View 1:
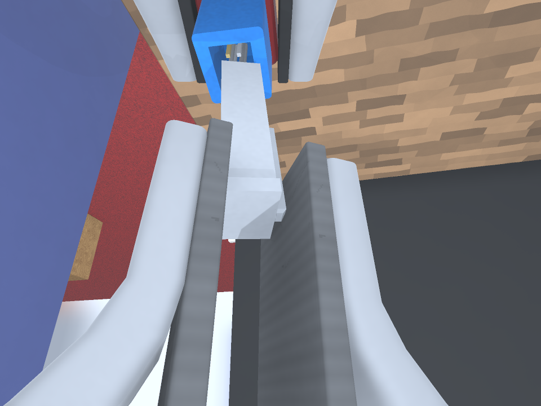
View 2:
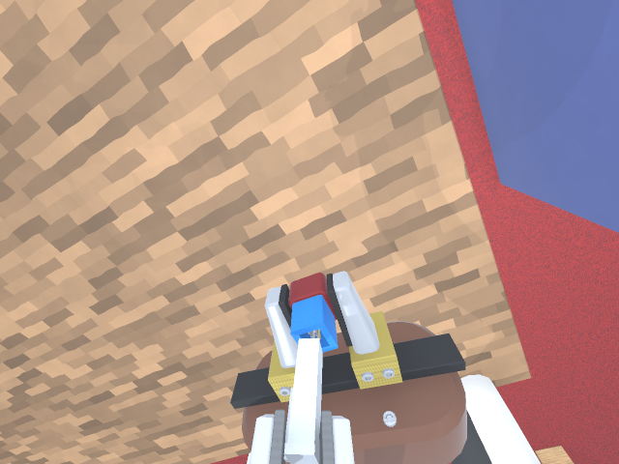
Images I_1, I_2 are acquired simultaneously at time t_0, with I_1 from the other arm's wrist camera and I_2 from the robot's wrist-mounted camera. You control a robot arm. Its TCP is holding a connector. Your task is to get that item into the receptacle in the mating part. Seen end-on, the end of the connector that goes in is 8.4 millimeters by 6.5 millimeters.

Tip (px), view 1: [239, 83]
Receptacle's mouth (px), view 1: [234, 69]
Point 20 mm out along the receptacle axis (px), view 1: [225, 150]
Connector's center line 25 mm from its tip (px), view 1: [245, 189]
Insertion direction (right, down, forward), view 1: [0.00, -0.83, 0.56]
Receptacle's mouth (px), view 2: [314, 340]
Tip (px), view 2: [311, 345]
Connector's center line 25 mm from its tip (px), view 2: [304, 438]
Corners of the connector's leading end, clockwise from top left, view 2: [298, 338], [319, 337], [322, 352], [303, 352]
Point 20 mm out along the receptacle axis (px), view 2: [316, 403]
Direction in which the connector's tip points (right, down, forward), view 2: [0.07, -0.58, 0.81]
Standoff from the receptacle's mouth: 0.0025 m
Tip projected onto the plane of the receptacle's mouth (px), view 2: [311, 338]
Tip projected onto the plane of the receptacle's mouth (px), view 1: [240, 75]

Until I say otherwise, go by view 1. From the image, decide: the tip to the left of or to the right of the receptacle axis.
Right

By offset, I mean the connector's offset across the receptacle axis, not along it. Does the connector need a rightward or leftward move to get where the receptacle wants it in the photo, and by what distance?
Leftward, 1.1 mm

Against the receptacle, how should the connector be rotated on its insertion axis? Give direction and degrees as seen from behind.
Anticlockwise 15°

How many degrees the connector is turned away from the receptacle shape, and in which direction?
15° clockwise

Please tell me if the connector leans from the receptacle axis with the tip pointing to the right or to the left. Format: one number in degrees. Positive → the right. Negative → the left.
-5

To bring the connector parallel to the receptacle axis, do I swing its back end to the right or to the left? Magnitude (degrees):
Left, 5°

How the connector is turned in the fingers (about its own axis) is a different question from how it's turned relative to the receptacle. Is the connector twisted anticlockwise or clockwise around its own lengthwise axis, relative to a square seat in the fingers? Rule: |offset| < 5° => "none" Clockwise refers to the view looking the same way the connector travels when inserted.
Anticlockwise

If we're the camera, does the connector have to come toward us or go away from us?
toward us

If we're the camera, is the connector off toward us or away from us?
away from us

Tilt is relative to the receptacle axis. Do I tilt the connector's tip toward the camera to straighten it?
Yes.

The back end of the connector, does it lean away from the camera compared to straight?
No

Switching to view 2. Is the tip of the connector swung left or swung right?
It's swung right.

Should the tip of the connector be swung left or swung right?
It should be swung left.

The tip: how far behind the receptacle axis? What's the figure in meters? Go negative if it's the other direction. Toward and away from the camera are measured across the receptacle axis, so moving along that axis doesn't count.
-0.0009
